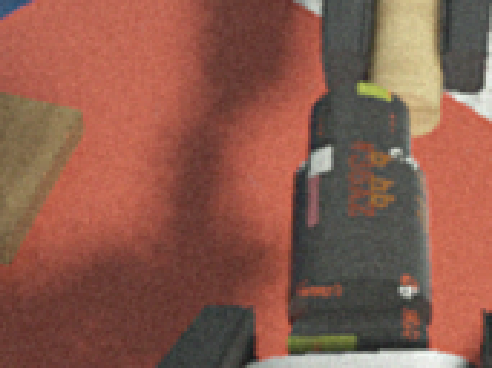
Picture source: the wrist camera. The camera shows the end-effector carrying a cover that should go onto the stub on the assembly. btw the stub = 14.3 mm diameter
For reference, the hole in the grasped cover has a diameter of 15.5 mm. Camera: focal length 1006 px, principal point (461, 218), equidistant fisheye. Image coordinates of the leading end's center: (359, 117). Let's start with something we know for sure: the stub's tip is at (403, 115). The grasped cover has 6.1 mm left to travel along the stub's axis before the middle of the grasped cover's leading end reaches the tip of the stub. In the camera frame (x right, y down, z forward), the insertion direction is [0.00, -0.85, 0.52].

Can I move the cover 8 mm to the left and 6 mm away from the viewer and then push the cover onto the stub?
No. That move goes the wrong way. Tilt the cover's tail end 3.2° to the left and 5.1° away from the viewer, pivoting on its leading end. Shift the cover 8 mm to the right and 6 mm away from the viewer. Then push it straight on.
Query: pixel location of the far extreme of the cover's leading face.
(358, 150)
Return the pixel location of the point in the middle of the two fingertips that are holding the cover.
(368, 345)
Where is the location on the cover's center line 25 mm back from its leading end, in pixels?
(359, 229)
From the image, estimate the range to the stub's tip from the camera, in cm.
19.2 cm
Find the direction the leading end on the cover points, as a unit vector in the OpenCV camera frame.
[-0.06, -0.80, 0.59]
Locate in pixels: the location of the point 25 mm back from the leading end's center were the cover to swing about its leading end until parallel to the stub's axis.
(350, 236)
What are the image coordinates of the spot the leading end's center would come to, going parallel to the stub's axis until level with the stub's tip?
(361, 92)
